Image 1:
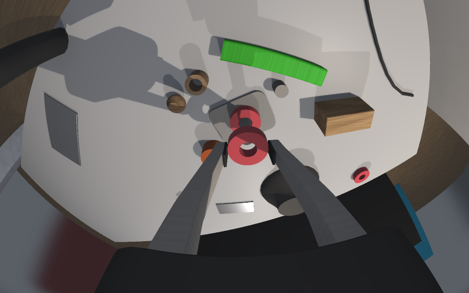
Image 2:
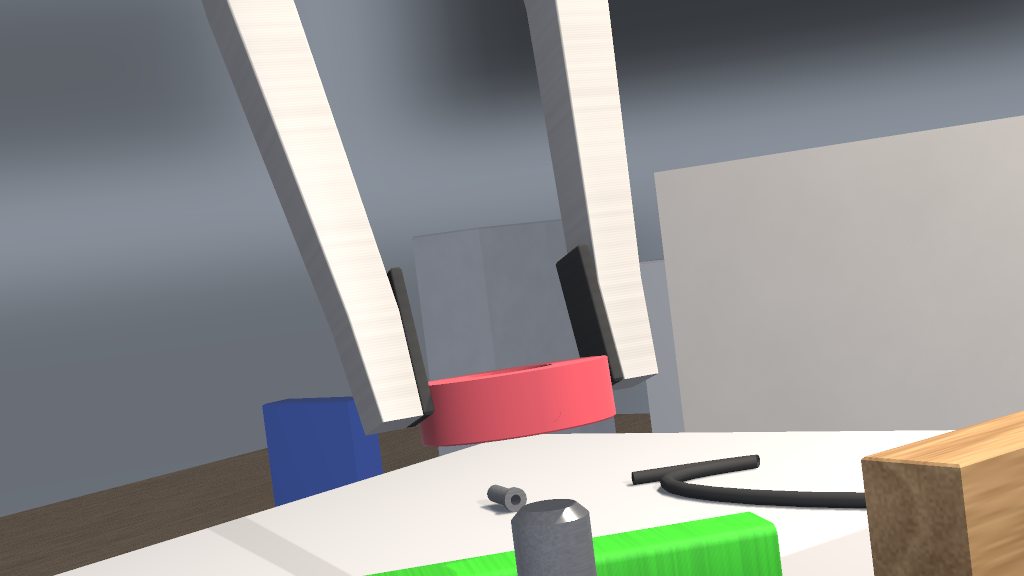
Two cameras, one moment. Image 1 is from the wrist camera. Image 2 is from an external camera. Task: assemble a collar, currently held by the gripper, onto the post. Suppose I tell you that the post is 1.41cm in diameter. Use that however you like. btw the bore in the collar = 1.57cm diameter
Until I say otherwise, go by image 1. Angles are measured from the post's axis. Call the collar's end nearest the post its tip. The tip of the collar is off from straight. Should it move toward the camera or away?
toward
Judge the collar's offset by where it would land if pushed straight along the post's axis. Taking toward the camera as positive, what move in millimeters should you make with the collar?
-7.7 mm
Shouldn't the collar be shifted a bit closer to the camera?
No
